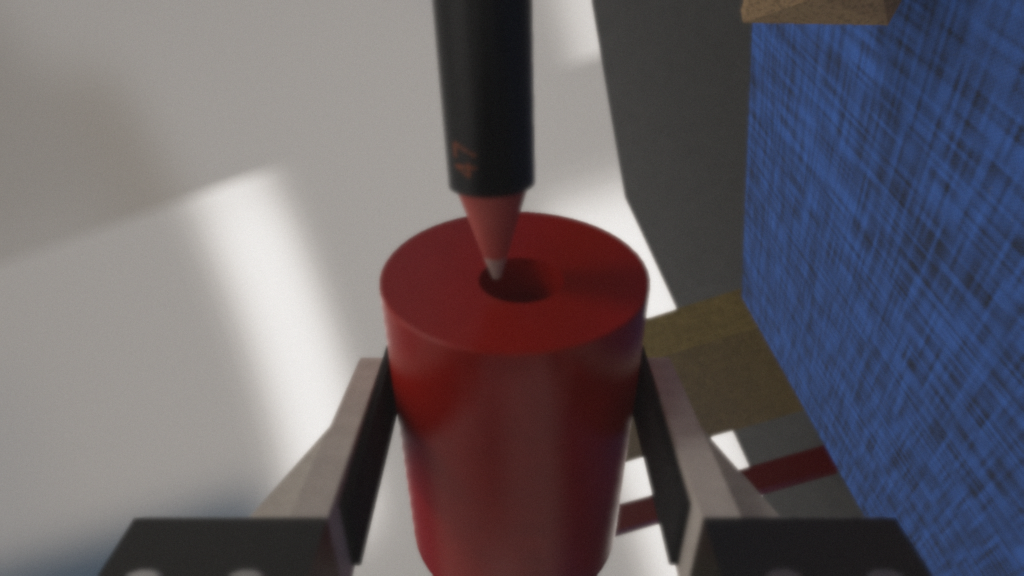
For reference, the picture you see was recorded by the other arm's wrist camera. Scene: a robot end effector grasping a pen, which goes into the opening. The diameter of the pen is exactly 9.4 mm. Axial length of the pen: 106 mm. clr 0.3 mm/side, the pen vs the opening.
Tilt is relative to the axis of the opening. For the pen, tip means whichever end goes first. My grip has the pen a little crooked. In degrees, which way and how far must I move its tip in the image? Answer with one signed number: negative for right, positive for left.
2°
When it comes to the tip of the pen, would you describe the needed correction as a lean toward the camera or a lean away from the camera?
Away
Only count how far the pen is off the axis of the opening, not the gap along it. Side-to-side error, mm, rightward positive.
-2.8 mm
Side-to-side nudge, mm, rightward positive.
2.8 mm
